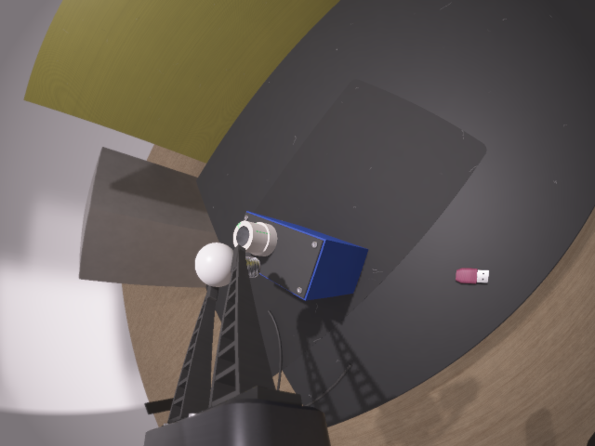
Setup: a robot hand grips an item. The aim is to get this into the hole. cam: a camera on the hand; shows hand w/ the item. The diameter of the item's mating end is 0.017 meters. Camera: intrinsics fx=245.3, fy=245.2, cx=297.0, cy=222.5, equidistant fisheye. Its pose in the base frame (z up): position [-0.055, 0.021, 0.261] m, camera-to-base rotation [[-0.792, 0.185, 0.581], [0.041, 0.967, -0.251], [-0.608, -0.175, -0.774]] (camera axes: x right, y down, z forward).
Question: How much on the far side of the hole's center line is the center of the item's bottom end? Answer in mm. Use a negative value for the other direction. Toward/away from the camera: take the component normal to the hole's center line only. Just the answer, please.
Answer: -21.2
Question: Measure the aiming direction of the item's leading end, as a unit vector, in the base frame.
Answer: [0.00, 0.00, -1.00]
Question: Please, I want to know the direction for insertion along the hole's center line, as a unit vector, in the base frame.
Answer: [0.00, 0.00, -1.00]
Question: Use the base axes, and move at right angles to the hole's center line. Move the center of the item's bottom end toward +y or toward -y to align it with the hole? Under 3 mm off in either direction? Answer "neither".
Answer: -y
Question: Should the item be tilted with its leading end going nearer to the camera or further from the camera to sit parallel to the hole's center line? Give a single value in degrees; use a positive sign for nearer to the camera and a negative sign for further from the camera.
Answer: 0.0
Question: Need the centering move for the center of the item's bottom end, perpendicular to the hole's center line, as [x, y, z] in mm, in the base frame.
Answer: [16.1, -28.7, 0.0]
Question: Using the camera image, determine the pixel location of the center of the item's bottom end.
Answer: (254, 267)
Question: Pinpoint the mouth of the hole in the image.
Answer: (242, 236)
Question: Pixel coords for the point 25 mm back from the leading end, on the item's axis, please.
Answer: (229, 265)
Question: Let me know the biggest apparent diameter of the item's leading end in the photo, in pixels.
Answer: 19
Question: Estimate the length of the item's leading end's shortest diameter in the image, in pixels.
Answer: 13
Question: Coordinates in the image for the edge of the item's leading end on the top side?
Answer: (255, 258)
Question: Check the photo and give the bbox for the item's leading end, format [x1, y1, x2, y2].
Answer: [248, 258, 260, 277]
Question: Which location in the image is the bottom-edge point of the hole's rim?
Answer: (241, 246)
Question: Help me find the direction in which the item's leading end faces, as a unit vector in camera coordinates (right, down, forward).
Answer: [0.61, 0.17, 0.77]
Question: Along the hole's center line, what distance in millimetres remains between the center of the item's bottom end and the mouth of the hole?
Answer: 1.1 mm
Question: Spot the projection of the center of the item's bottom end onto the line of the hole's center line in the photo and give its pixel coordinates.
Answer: (241, 235)
